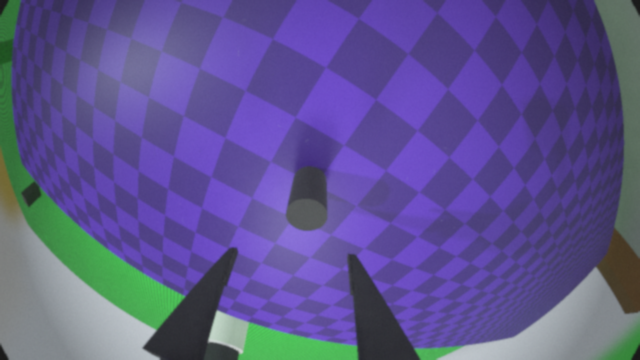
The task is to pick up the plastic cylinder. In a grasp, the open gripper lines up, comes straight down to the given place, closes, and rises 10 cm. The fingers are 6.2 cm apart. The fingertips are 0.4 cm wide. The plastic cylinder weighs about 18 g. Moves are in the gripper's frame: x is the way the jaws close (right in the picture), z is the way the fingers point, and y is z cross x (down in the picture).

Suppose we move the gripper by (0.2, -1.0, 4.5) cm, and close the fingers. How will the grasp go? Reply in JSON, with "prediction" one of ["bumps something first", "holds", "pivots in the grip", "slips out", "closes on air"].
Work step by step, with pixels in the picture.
Open fingertips: (257, 192) and (346, 195)
Their height above the table: 1.9 cm
Way in: clear.
The fingers overlap it by 2.2 cm from their tips.
Width at the pads: 2.4 cm
Once gripped, the pads press on it head-on.
Weight: about 18 g
Center of mass: (308, 196), 0.1 cm horizontally from the middle of where it's gripped
The pads can hold that.
Answer: {"prediction": "holds"}

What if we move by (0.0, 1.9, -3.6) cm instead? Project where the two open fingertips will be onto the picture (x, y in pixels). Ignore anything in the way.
(229, 319) and (346, 328)

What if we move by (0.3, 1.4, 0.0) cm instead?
(246, 265) and (348, 270)
